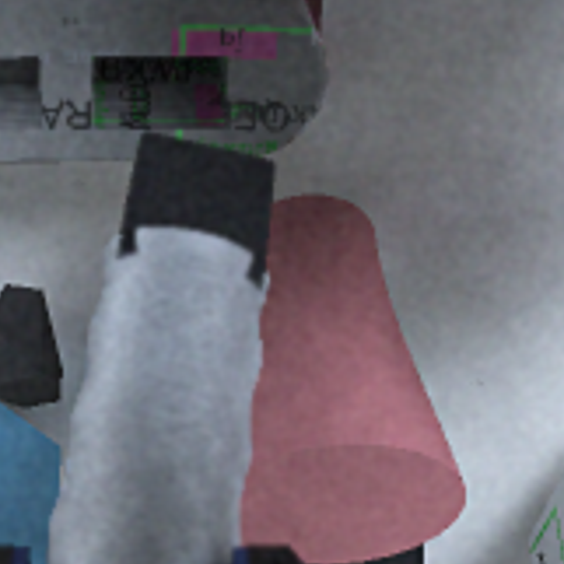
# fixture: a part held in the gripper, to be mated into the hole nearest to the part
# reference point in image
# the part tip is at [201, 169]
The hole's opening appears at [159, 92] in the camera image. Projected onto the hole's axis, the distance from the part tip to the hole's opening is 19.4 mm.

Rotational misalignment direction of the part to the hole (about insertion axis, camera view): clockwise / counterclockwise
clockwise
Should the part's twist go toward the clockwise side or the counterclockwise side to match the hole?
counterclockwise
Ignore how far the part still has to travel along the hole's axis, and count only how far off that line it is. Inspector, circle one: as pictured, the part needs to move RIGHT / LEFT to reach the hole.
Left
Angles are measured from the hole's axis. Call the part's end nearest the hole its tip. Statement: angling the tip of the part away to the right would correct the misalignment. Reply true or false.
false
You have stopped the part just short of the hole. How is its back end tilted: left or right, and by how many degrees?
Left, 10°
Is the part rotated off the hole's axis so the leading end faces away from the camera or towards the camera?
towards
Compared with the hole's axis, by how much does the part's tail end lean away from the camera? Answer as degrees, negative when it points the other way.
16
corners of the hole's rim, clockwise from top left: [91, 55], [228, 56], [224, 130], [92, 129]
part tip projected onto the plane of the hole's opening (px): [193, 92]
